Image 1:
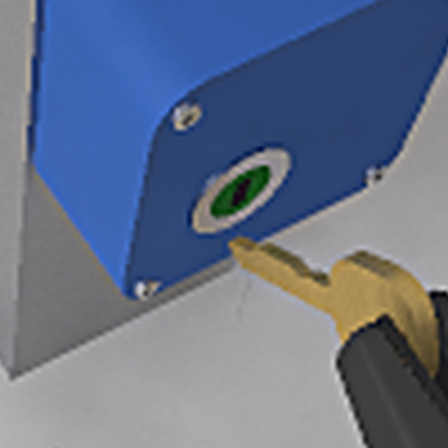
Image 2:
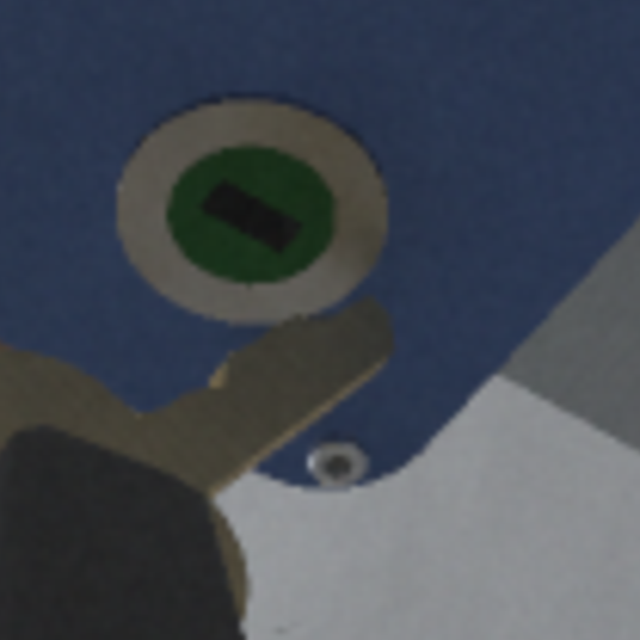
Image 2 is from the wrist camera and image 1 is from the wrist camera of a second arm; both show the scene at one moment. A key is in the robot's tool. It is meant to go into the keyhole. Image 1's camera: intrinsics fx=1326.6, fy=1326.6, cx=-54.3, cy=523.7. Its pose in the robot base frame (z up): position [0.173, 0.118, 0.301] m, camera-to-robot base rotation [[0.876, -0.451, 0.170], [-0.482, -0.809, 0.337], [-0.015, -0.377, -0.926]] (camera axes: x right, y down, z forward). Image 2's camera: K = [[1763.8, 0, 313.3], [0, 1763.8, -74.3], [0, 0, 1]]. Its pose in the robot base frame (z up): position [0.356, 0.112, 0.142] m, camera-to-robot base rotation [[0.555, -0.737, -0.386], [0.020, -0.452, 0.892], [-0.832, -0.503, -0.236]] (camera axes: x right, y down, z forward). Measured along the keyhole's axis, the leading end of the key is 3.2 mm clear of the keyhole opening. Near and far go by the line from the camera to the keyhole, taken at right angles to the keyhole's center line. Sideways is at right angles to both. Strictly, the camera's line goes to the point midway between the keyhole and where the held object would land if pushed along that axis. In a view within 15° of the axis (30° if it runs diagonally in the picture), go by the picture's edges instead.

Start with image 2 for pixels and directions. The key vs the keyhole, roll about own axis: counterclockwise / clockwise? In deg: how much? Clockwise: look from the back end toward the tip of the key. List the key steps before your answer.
Across its tip, its midline runs from (360, 307) to (379, 326)
Matched to the keyhole, that would run from (360, 307) to (379, 327)
So it's rolled about 1° counterclockwise
Answer: 1° counterclockwise
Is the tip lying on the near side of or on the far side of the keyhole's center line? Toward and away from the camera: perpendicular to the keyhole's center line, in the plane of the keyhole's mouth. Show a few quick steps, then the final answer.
Image 2: tip at (370, 317), keyhole at (251, 216)
Image 1: tip at (235, 243), keyhole at (240, 192)
Let g be the gap along the axis, d the offset away from image 2's camera, and s the offset to the right in image 2
s ≈ 9.1 mm
In image 2 it looks 6.7 mm out along the axis: 0.59 g + 0.8 d - 0.05 s = 6.7
In image 1 it looks 6.8 mm out along the axis: 0.91 g + 0.02 d + 0.41 s = 6.8
Solving: g = 3.2 mm, d = 6.6 mm
Answer: Far side
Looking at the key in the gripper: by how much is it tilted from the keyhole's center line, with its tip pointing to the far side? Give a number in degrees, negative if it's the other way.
19
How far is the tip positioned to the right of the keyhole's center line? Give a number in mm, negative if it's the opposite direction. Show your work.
Tip at (370, 317), keyhole at (251, 216)
Gap along the axis ≈ 3.2 mm
Pushed straight in, it lands at (369, 290)
Its miss has a component of 120.4 px right
Scale that way ≈ 13.17 px/mm
Offset = 120.4 / 13.17 = 9.1 mm
Answer: 9.1
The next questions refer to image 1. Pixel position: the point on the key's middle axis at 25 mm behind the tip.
(320, 288)
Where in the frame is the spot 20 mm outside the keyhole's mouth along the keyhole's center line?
(304, 275)
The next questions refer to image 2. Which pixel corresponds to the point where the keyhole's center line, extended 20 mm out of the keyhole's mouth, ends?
(236, 400)
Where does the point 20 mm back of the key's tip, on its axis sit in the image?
(238, 408)
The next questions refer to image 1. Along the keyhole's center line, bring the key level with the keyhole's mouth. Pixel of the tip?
(226, 230)
